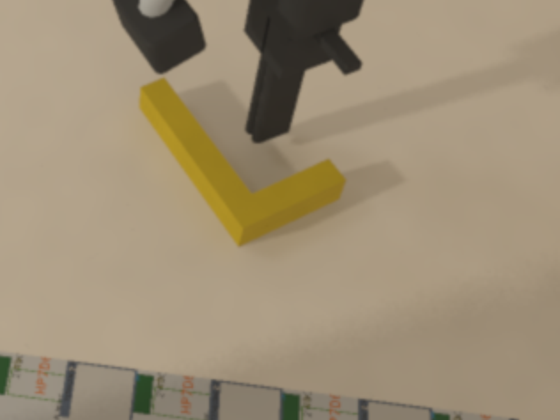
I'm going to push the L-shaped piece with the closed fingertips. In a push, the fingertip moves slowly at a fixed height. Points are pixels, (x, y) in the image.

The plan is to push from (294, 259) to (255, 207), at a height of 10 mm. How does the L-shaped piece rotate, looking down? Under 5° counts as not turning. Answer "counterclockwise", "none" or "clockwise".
none

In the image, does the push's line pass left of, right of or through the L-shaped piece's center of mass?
Through it

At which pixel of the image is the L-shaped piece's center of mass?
(229, 170)

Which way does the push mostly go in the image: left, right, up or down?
up
